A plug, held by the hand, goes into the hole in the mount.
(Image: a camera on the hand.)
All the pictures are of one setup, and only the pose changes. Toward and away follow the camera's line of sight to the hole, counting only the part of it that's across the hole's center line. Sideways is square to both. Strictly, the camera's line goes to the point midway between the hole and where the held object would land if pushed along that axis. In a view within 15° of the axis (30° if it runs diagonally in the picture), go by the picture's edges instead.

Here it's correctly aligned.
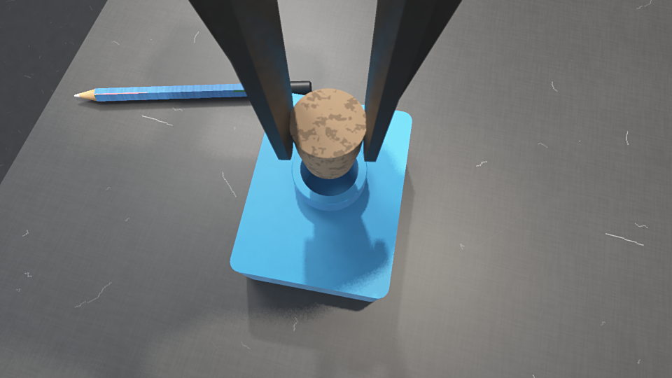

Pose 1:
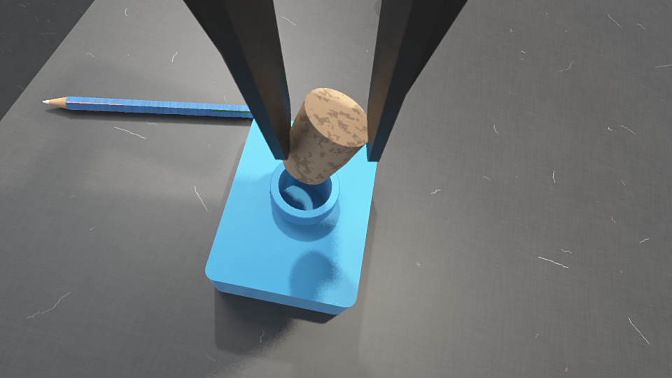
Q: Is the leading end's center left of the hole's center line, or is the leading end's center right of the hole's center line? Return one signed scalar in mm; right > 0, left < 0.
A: -1

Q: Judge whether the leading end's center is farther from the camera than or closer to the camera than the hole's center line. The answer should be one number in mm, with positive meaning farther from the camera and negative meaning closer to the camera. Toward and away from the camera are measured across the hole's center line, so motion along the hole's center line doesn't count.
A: -5
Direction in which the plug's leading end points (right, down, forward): [-0.47, 0.53, 0.71]

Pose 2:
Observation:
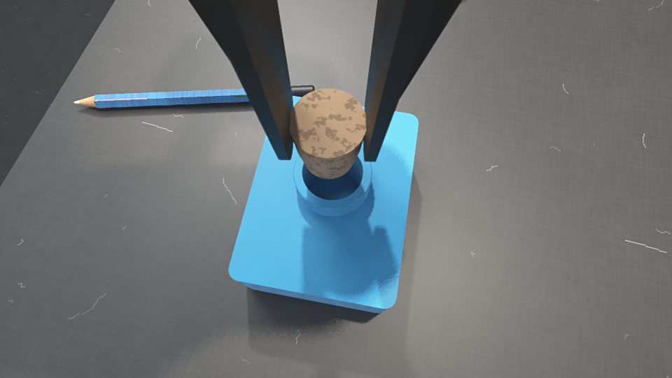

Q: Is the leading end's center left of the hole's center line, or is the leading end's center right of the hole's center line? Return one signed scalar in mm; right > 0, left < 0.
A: -1

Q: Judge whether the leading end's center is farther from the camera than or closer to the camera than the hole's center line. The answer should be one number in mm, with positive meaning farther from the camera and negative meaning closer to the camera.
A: 4
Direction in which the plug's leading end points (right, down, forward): [0.00, 0.32, 0.95]

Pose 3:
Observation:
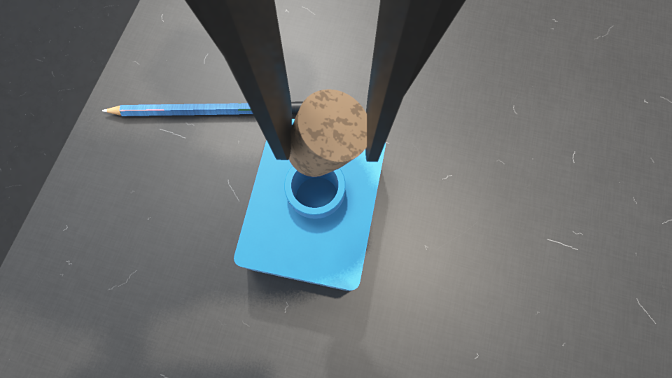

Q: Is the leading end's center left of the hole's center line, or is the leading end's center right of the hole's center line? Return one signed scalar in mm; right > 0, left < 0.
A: 1

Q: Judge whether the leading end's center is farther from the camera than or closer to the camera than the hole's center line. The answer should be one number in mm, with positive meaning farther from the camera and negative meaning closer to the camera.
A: -3
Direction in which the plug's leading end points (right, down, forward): [-0.34, 0.25, 0.91]

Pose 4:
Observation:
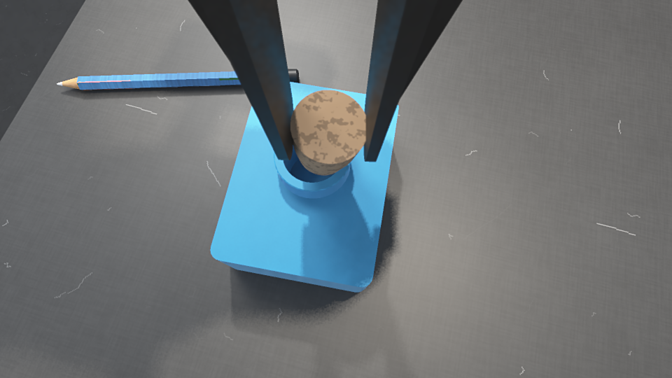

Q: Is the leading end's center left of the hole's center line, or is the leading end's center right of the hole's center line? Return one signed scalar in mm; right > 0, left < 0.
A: 5

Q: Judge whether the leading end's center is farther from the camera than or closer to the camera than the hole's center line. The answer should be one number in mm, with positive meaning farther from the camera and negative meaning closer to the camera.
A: -3
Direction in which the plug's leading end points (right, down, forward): [-0.11, 0.20, 0.97]

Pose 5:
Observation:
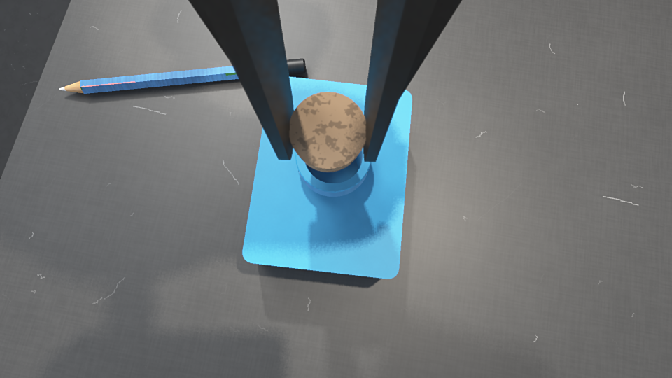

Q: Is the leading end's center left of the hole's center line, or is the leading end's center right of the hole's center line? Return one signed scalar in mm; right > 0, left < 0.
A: -2

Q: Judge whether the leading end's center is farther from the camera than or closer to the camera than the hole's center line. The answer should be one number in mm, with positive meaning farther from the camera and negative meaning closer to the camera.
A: 0
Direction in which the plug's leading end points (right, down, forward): [-0.02, 0.09, 1.00]

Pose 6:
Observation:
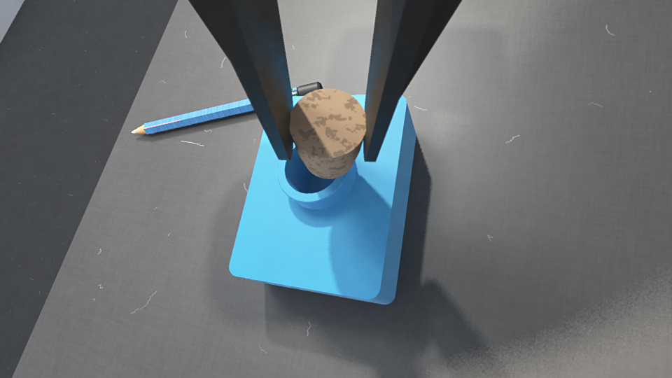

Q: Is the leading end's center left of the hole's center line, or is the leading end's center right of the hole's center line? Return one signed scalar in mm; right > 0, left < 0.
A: 8
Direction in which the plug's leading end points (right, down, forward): [0.00, 0.32, 0.95]

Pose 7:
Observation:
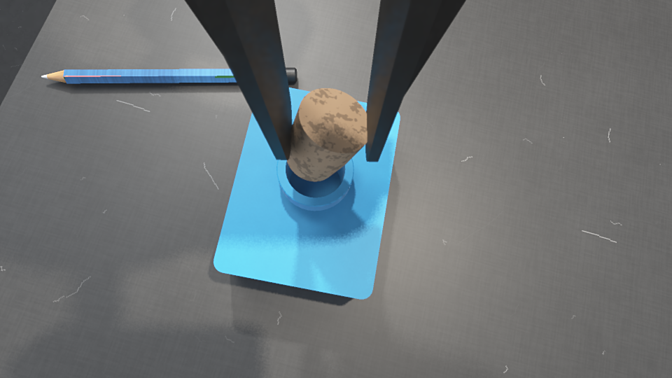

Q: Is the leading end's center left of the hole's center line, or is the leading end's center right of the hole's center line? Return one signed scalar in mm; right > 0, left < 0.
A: -2

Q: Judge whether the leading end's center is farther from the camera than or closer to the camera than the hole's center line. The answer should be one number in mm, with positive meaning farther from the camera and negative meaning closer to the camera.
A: 1
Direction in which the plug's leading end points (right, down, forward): [-0.36, 0.41, 0.84]
